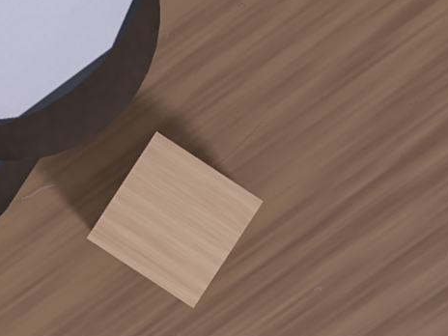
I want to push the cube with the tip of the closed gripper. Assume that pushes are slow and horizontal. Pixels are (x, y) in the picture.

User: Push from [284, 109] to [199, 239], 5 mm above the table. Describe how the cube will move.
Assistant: It slides, and turns clockwise by about 40° (seen from above).
